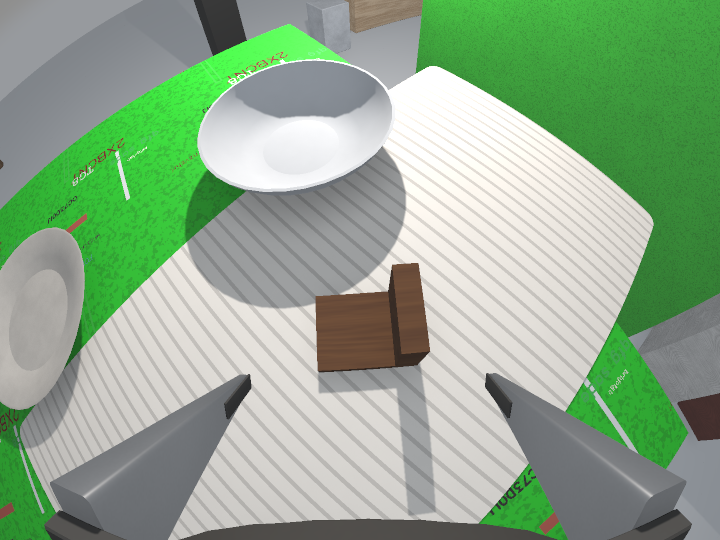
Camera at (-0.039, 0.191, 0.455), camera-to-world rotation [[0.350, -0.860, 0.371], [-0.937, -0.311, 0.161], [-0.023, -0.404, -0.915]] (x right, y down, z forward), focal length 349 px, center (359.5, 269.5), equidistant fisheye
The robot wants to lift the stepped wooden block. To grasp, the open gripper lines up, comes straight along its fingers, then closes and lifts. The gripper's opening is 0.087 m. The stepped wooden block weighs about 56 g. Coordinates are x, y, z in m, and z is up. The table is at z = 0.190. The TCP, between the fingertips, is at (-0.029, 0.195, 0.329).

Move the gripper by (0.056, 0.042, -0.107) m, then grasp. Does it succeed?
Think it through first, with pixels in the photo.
Open fingertips: (279, 302) and (400, 302)
Their height above the table: 0.032 m
Way in: a finger hits the stepped wooden block at (405, 316).
Answer: No.
